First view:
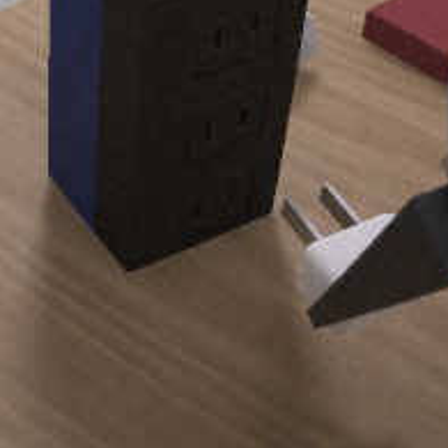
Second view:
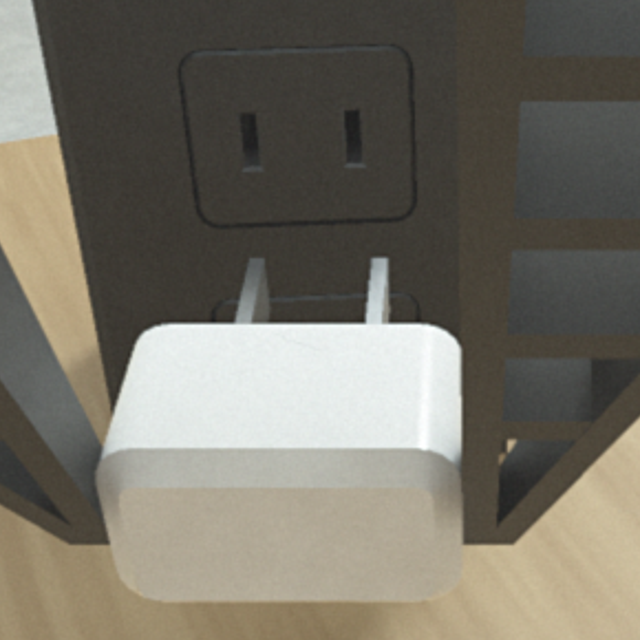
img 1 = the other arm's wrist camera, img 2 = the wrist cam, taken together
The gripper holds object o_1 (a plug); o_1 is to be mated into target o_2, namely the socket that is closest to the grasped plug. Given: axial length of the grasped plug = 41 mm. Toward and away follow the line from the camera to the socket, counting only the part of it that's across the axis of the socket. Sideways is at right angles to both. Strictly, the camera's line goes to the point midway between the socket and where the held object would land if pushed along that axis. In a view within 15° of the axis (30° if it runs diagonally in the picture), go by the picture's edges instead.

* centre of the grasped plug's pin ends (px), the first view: (303, 196)
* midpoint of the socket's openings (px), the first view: (226, 125)
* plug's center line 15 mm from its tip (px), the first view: (334, 234)
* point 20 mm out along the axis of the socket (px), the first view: (268, 164)
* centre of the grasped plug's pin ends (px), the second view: (320, 283)
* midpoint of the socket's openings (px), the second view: (301, 140)
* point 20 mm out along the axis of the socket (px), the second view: (300, 207)
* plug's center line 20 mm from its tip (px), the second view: (304, 395)
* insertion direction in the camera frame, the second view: [-0.09, -0.62, 0.78]
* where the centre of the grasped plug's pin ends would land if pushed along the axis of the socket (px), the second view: (320, 159)
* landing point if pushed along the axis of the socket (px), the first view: (231, 130)
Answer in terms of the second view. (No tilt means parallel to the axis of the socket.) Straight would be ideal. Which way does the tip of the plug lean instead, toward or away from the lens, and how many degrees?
Toward the lens, 5°
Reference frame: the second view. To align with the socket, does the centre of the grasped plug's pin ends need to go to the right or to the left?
left
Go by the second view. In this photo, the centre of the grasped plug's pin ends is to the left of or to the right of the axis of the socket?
right
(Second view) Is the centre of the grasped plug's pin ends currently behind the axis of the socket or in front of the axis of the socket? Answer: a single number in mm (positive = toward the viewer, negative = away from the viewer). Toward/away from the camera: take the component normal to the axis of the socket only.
-2.4
